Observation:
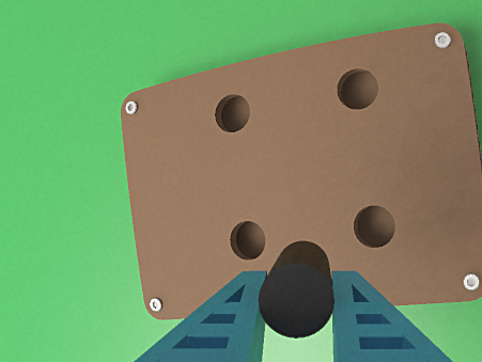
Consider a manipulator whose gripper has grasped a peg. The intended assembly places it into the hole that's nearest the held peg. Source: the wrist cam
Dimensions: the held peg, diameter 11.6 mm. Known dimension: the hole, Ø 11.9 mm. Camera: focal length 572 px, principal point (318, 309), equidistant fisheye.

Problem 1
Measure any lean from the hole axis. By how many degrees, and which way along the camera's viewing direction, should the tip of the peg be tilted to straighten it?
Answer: 18° toward the camera

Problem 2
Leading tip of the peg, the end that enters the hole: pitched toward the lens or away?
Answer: Away

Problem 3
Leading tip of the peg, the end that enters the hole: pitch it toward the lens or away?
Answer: Toward the lens

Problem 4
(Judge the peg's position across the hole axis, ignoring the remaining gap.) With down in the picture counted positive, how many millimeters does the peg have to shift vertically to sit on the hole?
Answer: -4.6 mm

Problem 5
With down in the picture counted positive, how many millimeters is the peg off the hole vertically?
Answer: 4.6 mm

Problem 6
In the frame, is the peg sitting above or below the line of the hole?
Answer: Below

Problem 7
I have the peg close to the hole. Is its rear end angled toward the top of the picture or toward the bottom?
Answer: Bottom

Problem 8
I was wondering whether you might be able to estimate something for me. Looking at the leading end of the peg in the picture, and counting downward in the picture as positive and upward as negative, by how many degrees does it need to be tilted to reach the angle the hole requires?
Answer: +6°

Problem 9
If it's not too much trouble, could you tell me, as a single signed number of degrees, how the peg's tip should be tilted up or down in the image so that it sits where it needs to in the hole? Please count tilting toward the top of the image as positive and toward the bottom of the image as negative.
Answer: -6°

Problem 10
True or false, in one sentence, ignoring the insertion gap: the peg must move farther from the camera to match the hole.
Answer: False, it must not move farther from the camera.

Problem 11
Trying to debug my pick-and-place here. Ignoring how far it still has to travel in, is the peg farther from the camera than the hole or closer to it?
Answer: Farther
